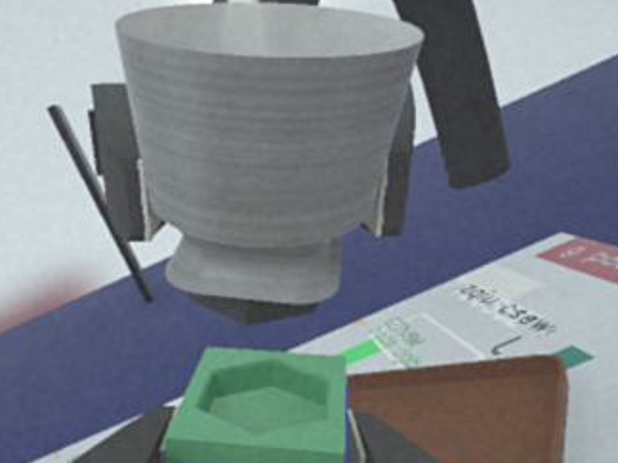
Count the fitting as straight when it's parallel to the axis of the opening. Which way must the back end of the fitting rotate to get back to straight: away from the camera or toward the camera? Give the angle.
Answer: Away from the camera, 9°

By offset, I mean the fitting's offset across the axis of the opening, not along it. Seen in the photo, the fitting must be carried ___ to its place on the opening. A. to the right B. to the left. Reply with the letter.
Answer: A

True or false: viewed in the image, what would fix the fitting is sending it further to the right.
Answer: True

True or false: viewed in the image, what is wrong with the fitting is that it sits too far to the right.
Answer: False

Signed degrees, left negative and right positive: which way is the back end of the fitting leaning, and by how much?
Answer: +2°

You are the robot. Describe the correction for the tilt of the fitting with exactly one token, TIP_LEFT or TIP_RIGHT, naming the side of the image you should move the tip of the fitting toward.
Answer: TIP_RIGHT
